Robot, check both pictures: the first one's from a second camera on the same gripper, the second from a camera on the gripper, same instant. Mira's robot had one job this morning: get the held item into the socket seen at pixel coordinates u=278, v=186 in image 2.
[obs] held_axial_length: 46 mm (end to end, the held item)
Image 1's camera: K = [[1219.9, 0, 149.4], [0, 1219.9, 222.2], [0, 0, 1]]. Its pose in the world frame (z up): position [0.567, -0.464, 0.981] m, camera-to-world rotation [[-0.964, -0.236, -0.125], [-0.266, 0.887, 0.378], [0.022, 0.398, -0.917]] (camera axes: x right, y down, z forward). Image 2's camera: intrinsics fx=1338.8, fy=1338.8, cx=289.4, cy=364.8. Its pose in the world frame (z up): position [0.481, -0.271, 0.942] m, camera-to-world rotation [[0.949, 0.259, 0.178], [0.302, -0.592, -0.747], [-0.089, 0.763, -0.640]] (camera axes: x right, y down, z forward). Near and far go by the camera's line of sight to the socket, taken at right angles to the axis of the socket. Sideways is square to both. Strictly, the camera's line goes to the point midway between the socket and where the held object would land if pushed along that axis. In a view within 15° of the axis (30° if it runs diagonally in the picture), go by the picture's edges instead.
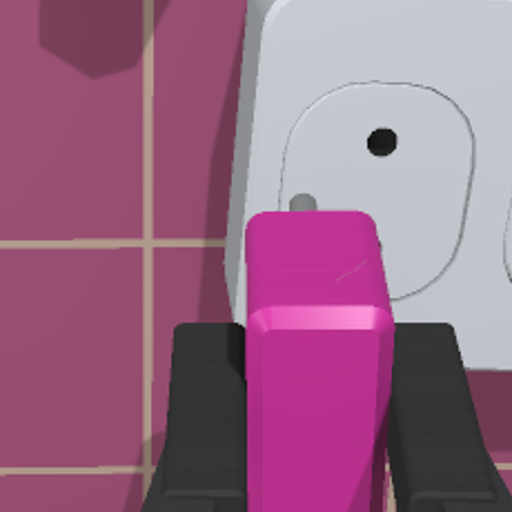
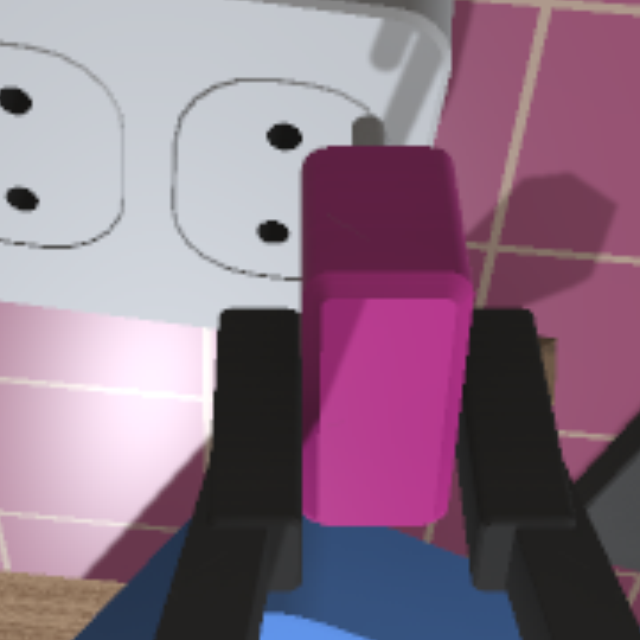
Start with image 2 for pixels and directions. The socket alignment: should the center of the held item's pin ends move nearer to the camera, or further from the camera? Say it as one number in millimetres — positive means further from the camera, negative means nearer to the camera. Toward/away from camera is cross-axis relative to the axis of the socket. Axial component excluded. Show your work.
Image 2: leading end at (365, 184), socket at (278, 186)
Image 1: leading end at (301, 254), socket at (374, 197)
Let g be the gap along the axis, d the offset away from image 2's camera, and s the offset to the right in image 2
s ≈ 12.2 mm
In image 2 it looks -1.9 mm out along the axis: 0.68 g + 0.73 d - 0.03 s = -1.9
In image 1 it looks 3.2 mm out along the axis: 0.42 g - 0.79 d - 0.45 s = 3.2
Solving: g = 6.1 mm, d = -7.8 mm
=> 7.8

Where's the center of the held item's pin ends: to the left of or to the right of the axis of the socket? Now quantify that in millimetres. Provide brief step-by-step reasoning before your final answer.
Leading end at (365, 184), socket at (278, 186)
Gap along the axis ≈ 6.2 mm
Pushed straight in, it lands at (367, 155)
Its miss has a component of 84.9 px to the right
Scale that way ≈ 6.94 px/mm
Offset = 84.9 / 6.94 = 12.2 mm
=> 12.2 mm right

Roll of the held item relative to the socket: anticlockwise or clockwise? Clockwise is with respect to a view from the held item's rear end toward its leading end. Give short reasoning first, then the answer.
Across its leading end, its midline runs from (350, 184) to (380, 184)
Matched to the socket, that would run from (350, 183) to (379, 186)
So it's rolled about 6° anticlockwise
=> Anticlockwise

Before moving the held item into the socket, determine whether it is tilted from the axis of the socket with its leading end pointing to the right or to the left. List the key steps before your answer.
Leading end at (365, 184)
30 mm back along its center line: (375, 327)
If it were straight, that would be at (352, 347)
The difference has a component of 19.5 px to the right
At about 8.09 px/mm, that's 19.5 / 8.09 = 2.4 mm
Its rear end leans asin(2.4 / 30) = 5° that way, so its leading end points to the left
=> Left

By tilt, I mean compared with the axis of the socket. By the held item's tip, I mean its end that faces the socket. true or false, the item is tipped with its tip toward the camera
false
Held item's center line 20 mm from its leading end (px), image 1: (307, 326)
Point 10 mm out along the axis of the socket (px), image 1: (386, 221)
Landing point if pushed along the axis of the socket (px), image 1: (296, 239)

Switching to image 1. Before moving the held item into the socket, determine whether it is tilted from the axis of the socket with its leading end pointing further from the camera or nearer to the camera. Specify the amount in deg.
5° nearer

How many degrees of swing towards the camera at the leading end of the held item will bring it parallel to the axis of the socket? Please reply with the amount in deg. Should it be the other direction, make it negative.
-5

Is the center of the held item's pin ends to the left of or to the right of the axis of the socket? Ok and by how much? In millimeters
14.4 mm left
